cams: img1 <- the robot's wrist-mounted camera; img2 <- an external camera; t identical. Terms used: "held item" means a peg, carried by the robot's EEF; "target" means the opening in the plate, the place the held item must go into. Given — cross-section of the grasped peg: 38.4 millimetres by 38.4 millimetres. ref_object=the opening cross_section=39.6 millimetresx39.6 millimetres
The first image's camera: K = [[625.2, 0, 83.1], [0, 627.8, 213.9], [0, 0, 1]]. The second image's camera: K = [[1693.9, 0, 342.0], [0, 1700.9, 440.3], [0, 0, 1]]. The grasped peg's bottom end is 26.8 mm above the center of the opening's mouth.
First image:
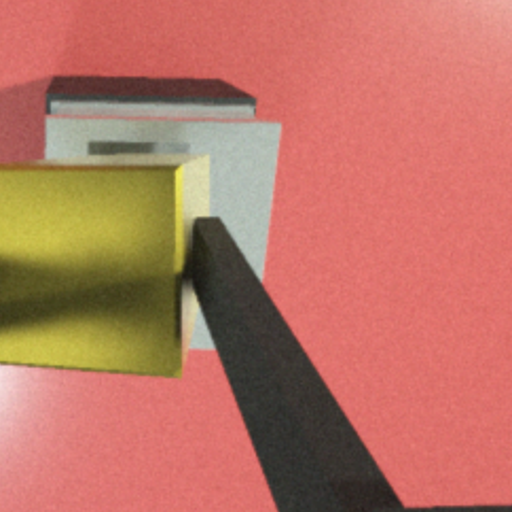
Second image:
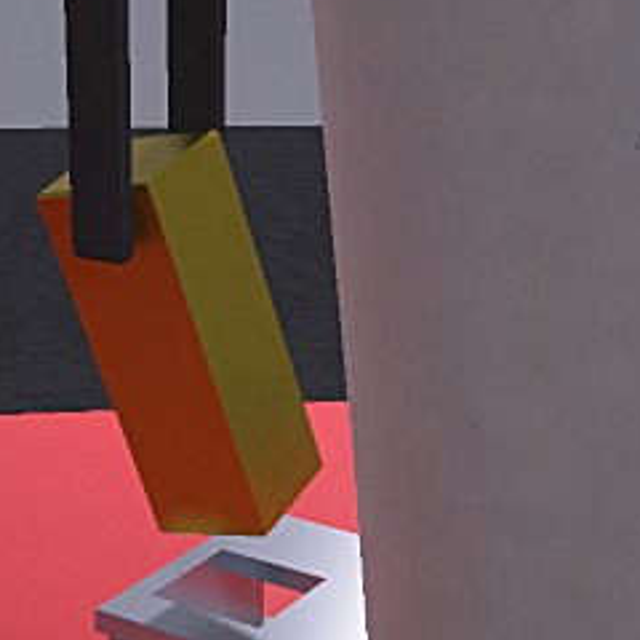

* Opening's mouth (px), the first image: (136, 191)
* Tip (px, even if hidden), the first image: (154, 208)
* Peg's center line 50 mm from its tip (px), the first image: (131, 226)
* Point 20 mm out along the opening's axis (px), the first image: (140, 206)
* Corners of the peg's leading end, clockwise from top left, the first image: (104, 157), (206, 157), (205, 260), (105, 257)
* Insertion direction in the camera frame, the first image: [0.00, -0.31, 0.95]
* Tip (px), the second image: (243, 502)
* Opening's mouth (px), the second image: (239, 586)
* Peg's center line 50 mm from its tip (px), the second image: (194, 359)
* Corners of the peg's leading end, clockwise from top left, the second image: (223, 470), (319, 471), (266, 536), (166, 533)
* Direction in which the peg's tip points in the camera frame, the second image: [0.26, 0.85, 0.45]
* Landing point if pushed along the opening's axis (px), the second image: (243, 580)
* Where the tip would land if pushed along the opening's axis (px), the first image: (147, 187)

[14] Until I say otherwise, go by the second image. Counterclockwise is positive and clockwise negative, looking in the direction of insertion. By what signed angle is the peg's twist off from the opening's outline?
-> +3°

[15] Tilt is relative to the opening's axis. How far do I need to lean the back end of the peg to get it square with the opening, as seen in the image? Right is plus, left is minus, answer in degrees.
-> 17°

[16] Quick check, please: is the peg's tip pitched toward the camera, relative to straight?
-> No

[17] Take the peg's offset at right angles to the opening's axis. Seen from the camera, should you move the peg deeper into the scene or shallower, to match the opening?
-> Shallower

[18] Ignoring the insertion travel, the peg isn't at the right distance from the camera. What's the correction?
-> Bring it closer to the camera.
